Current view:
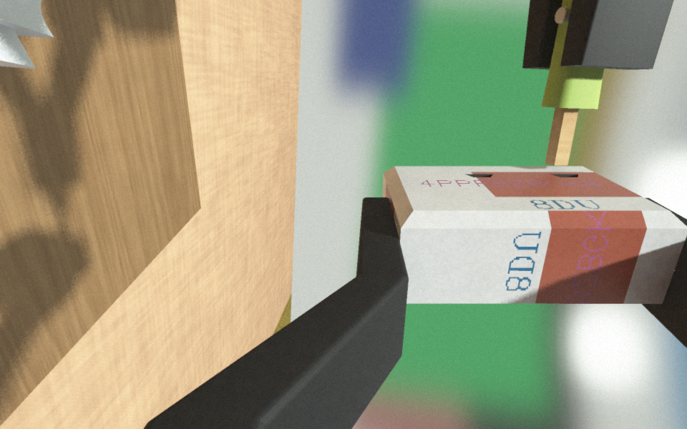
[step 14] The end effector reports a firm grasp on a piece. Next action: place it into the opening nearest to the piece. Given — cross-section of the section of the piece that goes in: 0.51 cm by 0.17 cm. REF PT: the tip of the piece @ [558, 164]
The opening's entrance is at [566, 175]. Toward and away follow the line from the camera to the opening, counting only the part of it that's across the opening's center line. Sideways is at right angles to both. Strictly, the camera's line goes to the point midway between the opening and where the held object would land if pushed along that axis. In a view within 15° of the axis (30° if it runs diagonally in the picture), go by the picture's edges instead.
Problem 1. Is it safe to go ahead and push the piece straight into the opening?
Not yet. Tilt the piece's rear end 6° closer to the camera, pivoting on its tip. Turn it 12° clockwise, as seen from its rear end. Move the piece 1.9 mm right and 3.2 mm closer to the camera. Then guide it straight in.
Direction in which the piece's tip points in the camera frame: [-0.03, 0.95, 0.30]
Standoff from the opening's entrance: 1.2 mm
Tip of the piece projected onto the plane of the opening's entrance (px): [556, 170]
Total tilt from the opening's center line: 6°
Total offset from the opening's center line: 3.7 mm
